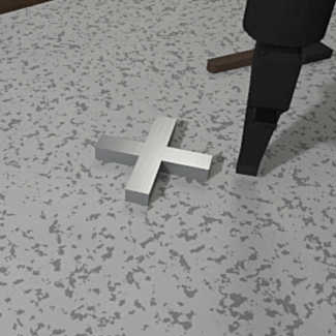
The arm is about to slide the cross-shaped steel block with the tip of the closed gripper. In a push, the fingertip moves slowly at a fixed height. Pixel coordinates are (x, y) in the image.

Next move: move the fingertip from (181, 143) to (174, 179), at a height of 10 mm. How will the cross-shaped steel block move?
It slides, and turns clockwise by about 35° (seen from above).
